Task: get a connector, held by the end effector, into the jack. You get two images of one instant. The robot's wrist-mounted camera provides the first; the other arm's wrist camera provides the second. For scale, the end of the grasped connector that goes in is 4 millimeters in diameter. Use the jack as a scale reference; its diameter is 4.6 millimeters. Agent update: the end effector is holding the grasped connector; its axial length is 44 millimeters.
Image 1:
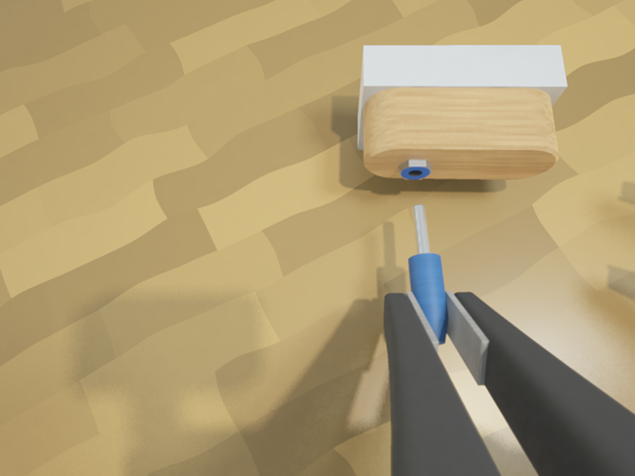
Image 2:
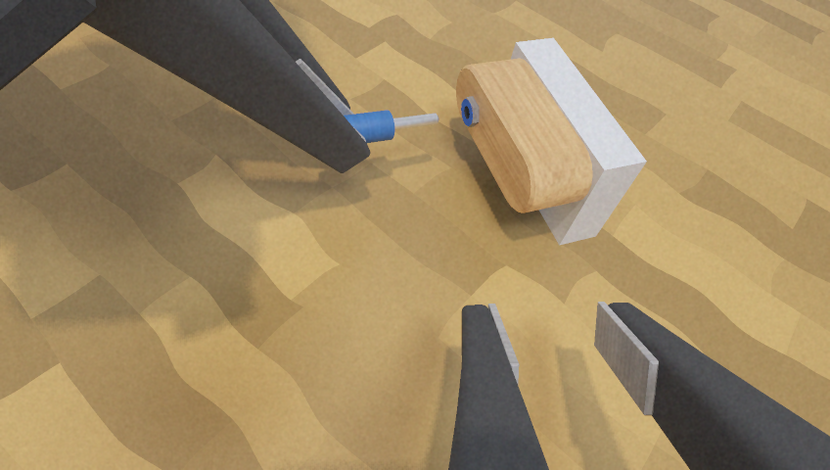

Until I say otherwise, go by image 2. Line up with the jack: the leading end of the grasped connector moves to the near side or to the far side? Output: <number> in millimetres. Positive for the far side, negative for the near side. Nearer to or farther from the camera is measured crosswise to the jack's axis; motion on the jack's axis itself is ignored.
0
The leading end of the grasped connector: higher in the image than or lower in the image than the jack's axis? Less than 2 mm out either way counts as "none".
none
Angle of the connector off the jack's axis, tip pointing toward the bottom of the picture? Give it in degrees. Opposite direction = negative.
1.1
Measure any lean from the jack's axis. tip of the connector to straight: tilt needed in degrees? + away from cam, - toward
-5.2°
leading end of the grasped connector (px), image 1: [418, 206]
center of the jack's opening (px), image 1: [415, 173]
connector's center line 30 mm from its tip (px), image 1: [428, 297]
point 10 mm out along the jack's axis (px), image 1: [416, 201]
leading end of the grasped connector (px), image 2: [437, 118]
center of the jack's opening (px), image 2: [466, 112]
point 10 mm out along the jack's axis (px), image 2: [440, 116]
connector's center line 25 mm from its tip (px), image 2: [369, 127]
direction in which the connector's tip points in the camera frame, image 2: [0.91, -0.20, 0.37]
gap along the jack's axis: 12 mm
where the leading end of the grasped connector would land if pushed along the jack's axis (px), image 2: [467, 113]
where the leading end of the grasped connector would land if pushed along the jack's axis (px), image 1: [417, 173]
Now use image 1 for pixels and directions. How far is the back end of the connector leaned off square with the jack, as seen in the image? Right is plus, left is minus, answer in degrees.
3.7°
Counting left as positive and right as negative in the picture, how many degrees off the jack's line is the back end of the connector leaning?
-3.7°
